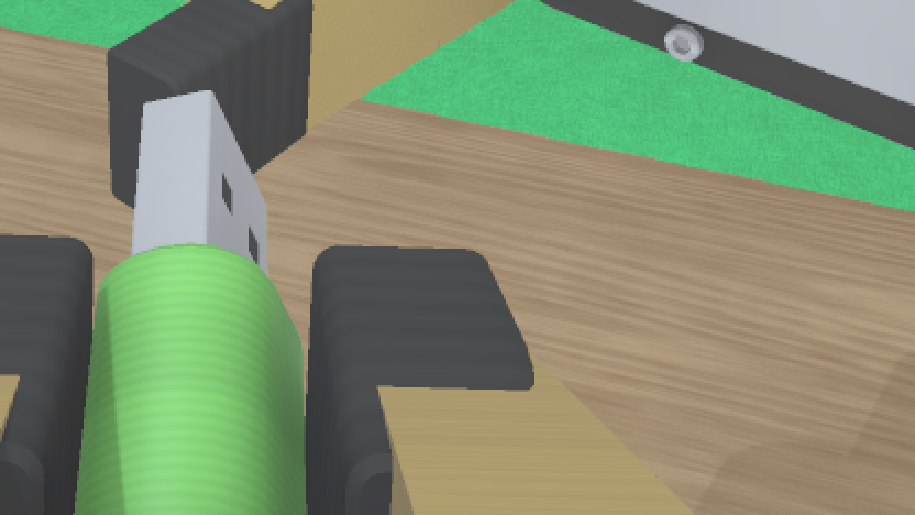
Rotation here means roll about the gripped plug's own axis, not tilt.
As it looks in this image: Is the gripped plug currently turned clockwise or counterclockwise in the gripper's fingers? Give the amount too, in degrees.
counterclockwise, 19.7 deg

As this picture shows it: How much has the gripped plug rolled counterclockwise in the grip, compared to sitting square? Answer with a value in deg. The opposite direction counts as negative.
19.7

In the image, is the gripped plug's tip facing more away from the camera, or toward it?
away

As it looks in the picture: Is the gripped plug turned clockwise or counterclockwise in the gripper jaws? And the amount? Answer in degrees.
counterclockwise, 19.7 deg
